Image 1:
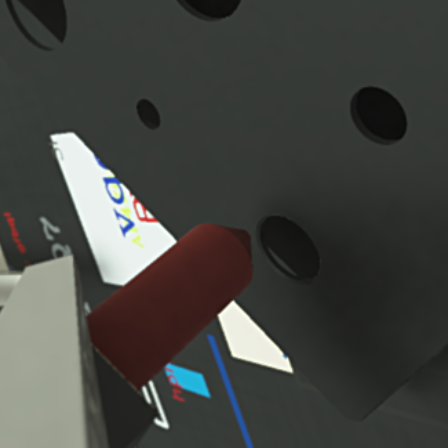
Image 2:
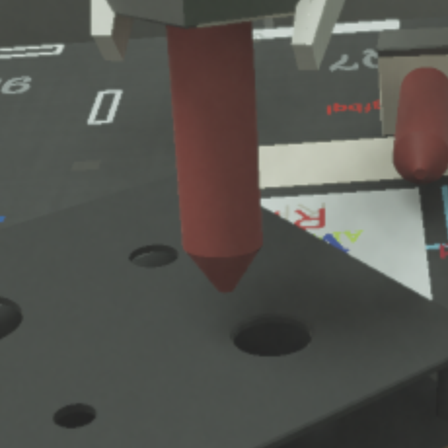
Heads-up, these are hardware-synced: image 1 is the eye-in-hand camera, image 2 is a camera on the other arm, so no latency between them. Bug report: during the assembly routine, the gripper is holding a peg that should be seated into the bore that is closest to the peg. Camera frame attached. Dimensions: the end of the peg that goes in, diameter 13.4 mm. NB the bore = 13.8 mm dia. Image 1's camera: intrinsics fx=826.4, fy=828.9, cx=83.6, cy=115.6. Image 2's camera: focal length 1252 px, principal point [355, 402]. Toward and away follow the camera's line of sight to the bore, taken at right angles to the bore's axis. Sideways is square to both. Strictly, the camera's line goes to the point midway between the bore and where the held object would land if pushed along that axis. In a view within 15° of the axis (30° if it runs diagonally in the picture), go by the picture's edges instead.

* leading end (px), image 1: [244, 236]
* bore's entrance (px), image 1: [287, 249]
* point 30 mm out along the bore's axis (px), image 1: [175, 337]
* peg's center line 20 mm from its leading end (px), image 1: [178, 294]
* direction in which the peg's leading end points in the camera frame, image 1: [0.66, -0.38, 0.64]
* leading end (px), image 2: [225, 289]
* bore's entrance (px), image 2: [272, 334]
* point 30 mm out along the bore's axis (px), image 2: [263, 173]
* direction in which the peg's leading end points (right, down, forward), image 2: [0.01, 0.91, 0.42]
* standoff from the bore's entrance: 9 mm
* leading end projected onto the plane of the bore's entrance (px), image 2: [229, 333]
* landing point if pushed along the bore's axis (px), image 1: [274, 213]

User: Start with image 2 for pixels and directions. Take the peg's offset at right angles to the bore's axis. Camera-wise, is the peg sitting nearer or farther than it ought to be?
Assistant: farther

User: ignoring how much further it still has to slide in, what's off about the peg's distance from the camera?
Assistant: it's too far

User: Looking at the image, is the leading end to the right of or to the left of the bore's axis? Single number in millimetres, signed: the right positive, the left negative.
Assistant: -7

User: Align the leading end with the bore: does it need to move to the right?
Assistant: yes

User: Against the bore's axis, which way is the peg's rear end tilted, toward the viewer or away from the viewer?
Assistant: away

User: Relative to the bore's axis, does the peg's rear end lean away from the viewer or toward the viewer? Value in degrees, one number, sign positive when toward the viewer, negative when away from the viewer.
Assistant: -9.0

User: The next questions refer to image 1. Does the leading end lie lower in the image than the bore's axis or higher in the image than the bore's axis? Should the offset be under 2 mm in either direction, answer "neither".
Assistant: higher

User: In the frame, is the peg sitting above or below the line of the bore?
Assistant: Above
